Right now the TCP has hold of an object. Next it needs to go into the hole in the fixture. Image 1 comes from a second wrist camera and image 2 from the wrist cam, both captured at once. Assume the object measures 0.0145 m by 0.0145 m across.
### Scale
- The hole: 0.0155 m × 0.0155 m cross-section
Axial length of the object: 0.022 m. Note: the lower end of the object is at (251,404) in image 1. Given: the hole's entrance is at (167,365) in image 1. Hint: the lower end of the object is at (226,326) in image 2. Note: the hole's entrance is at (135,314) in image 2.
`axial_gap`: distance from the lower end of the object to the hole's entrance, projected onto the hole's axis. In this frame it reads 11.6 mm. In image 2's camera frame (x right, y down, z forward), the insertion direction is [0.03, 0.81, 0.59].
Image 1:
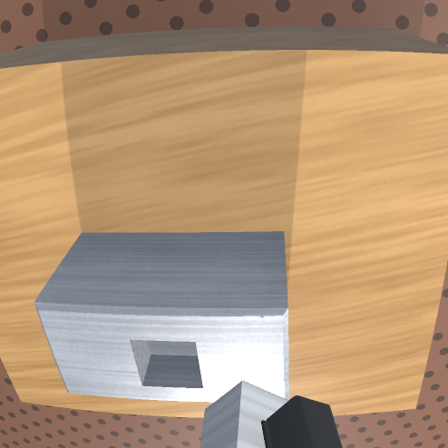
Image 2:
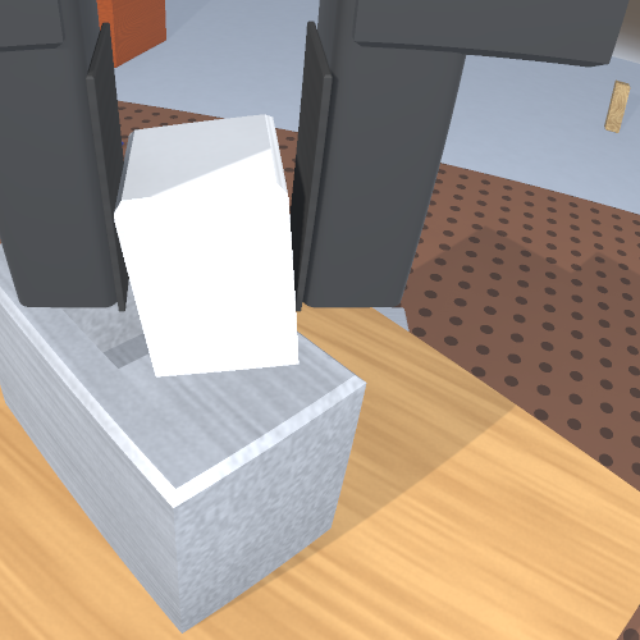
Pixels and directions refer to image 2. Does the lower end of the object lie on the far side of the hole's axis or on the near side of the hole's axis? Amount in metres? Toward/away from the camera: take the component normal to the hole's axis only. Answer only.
near side, 0.017 m
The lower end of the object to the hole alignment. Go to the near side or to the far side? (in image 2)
far side
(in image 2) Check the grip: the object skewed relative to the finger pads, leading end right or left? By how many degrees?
right, 7°
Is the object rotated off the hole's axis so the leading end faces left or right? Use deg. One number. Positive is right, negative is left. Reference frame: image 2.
7
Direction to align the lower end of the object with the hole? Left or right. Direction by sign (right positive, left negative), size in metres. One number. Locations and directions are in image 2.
-0.011
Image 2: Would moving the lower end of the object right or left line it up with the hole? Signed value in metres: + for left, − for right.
0.011
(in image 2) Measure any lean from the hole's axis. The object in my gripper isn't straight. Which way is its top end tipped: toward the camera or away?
Toward the camera.
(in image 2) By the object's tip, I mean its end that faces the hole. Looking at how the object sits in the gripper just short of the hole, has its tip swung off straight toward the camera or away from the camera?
Its tip has swung 3° away from the camera.
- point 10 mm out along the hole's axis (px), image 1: (160,396)
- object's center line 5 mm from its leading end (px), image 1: (250,424)
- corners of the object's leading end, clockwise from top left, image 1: (210,406), (243,380), (294,402), (259,425)
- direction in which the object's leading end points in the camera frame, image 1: [-0.01, -0.51, 0.86]
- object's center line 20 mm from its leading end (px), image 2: (201,169)
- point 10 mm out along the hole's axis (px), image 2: (130,255)
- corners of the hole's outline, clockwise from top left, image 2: (61,308), (150,269), (213,320), (118,368)
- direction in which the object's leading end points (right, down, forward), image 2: [0.15, 0.77, 0.62]
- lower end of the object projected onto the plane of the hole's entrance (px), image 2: (224,399)
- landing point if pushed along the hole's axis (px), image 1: (252,367)
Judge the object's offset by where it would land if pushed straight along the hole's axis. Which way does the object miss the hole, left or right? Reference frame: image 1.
right
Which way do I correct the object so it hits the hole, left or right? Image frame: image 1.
left
